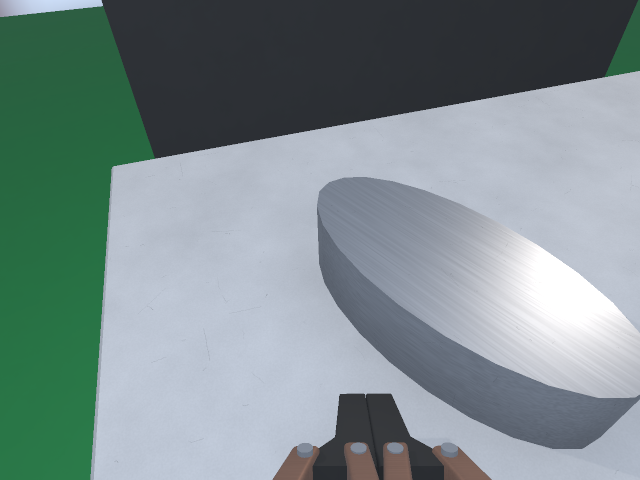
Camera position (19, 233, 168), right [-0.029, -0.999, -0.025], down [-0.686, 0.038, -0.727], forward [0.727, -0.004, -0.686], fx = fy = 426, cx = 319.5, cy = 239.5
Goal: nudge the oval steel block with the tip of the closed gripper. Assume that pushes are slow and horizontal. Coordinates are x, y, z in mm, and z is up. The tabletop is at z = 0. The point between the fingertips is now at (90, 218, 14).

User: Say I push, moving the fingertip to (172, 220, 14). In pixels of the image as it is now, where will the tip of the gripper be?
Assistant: (343, 251)

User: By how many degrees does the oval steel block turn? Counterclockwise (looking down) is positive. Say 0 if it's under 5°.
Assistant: -22
